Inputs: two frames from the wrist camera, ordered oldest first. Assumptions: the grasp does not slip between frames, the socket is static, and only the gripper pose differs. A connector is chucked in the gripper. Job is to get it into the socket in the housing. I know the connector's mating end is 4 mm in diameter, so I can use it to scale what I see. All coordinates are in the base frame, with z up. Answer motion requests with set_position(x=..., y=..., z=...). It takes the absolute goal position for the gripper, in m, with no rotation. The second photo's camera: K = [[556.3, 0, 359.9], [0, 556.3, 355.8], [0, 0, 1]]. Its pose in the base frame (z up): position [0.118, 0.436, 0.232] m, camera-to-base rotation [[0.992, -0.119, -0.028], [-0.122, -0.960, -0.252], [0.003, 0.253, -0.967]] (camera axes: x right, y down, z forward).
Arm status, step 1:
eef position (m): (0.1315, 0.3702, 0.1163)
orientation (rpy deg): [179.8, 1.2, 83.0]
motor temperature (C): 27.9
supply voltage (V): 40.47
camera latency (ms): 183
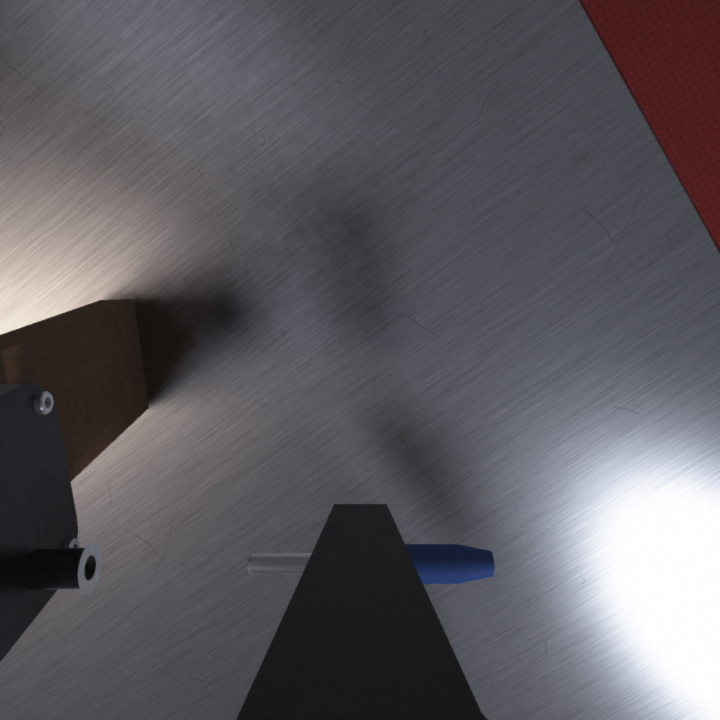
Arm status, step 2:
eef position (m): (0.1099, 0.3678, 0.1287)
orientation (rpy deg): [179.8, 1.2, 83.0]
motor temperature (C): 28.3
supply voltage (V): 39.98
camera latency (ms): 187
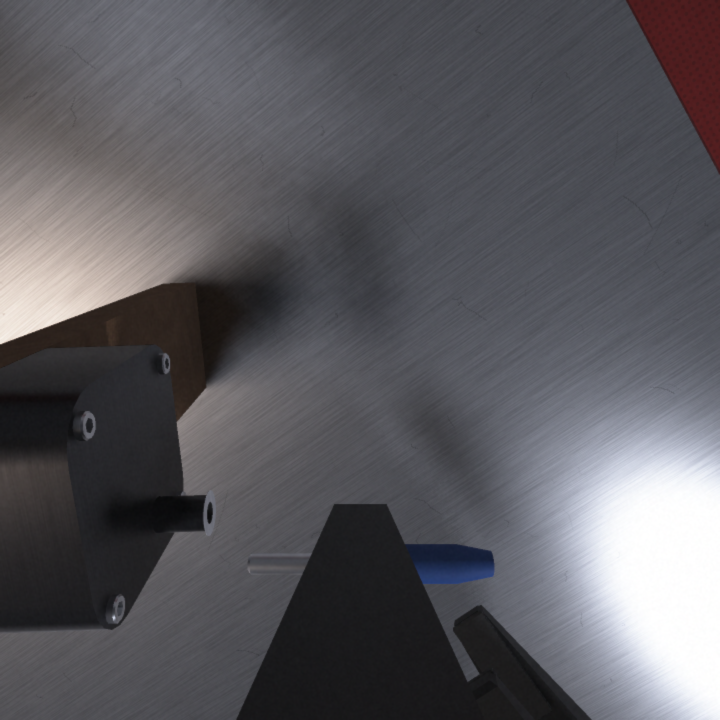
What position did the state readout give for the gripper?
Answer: (0.1099, 0.3678, 0.1287)
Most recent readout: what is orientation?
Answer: [179.8, 1.2, 83.0]
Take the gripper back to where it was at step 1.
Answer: set_position(x=0.1315, y=0.3702, z=0.1163)
